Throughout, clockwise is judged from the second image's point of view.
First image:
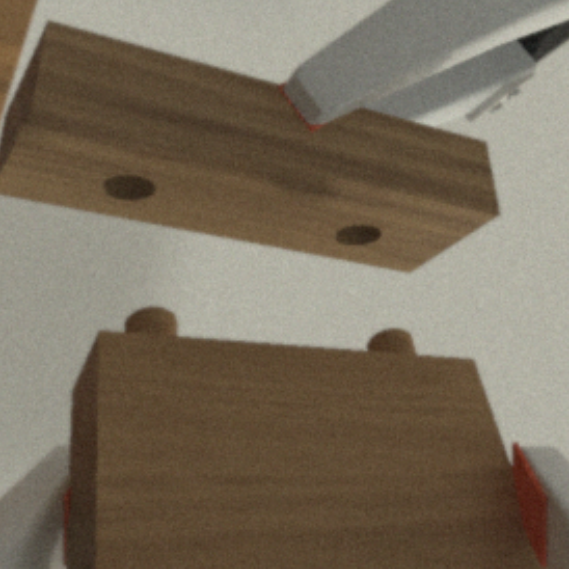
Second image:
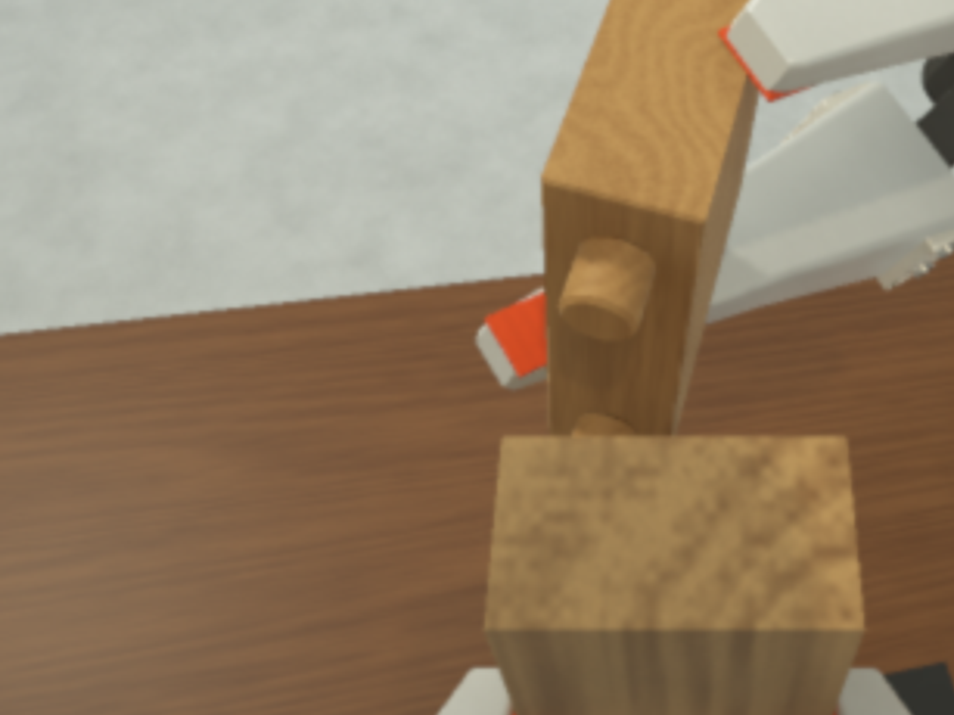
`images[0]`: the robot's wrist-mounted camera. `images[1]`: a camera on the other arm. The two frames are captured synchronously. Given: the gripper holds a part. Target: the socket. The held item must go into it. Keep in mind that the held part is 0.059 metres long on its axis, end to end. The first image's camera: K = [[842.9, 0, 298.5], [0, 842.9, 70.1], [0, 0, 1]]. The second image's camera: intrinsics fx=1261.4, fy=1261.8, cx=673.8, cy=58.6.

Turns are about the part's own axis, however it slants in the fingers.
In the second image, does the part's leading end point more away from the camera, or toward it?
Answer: Toward
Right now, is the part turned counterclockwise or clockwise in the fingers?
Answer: Counterclockwise
